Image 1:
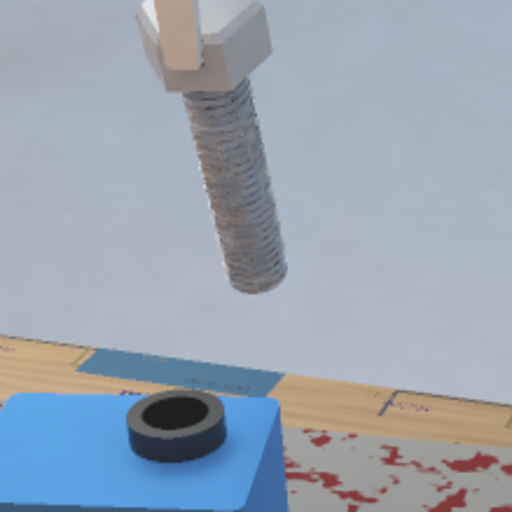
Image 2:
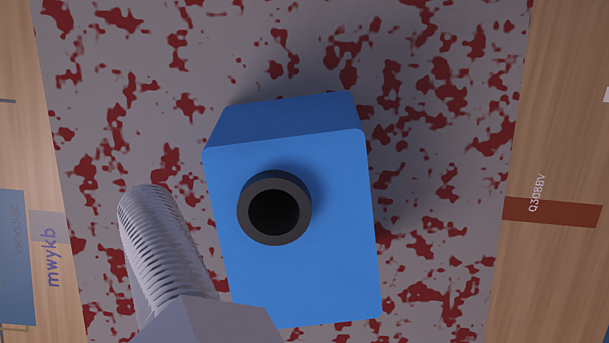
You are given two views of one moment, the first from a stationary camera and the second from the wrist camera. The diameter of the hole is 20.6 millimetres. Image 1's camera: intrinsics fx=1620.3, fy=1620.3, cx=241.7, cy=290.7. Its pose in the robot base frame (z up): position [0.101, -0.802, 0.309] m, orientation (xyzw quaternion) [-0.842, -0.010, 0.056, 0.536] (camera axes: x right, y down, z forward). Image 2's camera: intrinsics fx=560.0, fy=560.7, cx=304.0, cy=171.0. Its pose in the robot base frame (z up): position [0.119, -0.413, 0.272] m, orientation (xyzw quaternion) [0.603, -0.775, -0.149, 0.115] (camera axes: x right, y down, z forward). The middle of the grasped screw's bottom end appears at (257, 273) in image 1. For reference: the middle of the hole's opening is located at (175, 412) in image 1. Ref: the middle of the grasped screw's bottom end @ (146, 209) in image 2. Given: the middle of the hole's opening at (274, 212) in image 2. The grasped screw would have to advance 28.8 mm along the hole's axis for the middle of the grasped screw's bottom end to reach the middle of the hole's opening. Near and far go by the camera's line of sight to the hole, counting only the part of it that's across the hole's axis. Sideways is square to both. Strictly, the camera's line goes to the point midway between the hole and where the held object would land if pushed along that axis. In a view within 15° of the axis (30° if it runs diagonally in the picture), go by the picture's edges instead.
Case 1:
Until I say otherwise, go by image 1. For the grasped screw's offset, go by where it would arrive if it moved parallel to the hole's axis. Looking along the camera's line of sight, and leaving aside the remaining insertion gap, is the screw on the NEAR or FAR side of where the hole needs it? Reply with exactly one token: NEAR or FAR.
FAR
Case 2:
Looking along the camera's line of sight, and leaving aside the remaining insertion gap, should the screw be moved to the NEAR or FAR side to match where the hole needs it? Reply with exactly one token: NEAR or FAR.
NEAR
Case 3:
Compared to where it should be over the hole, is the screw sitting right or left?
right
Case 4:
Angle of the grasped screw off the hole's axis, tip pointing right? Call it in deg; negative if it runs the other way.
6
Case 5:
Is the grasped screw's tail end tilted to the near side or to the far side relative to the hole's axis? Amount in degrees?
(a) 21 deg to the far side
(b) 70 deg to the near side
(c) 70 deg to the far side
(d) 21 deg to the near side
d
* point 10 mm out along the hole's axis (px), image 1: (171, 383)
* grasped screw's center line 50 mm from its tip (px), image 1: (231, 154)
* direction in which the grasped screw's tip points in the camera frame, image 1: [0.16, 0.68, 0.71]
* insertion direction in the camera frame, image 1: [0.08, 0.90, 0.42]
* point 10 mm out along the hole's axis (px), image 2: (272, 224)
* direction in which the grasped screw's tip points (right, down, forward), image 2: [-0.37, -0.31, 0.88]
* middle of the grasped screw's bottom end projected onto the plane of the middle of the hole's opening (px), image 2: (166, 177)
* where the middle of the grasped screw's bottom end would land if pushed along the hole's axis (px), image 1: (264, 354)
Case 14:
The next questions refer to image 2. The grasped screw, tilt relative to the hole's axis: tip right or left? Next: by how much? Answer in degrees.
left, 19 deg
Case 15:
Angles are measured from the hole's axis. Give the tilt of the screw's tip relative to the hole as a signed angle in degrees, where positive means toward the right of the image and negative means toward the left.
-19°
